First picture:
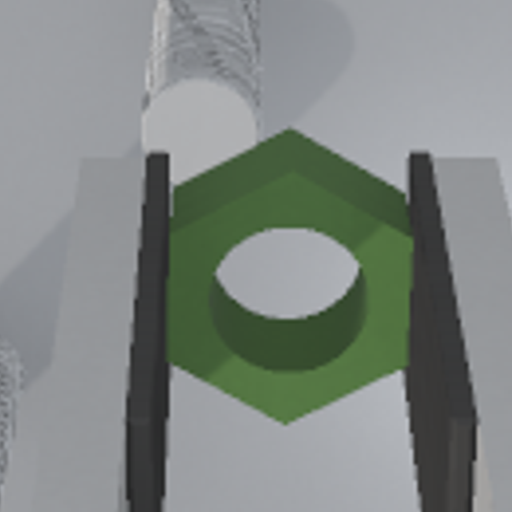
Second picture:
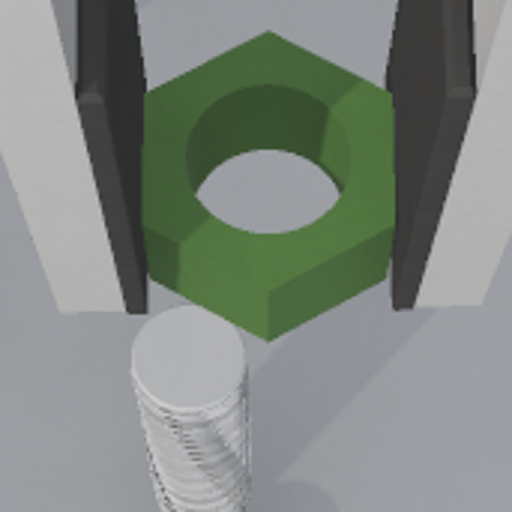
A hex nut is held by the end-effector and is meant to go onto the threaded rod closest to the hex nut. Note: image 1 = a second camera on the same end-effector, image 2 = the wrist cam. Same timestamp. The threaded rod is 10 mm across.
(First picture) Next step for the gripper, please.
Shift the hex nut 6 mm left. Then guide it straight on.

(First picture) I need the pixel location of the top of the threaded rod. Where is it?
[200, 134]

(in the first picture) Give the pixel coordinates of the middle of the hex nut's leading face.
[286, 249]

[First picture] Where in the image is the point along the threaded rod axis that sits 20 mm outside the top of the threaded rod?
[195, 230]

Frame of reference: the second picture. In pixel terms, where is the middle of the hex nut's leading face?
[268, 219]

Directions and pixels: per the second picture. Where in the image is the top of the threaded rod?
[189, 356]

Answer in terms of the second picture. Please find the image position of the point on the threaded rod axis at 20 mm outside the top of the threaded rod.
[177, 247]

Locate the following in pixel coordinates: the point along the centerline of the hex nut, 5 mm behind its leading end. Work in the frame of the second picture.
[268, 184]

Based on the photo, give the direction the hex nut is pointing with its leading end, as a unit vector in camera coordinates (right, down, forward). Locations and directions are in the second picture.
[0.00, 0.27, 0.96]

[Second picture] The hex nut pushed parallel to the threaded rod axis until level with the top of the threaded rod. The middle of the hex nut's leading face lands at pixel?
[267, 353]

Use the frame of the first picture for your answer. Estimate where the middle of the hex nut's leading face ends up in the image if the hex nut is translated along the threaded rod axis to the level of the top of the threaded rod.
[281, 133]
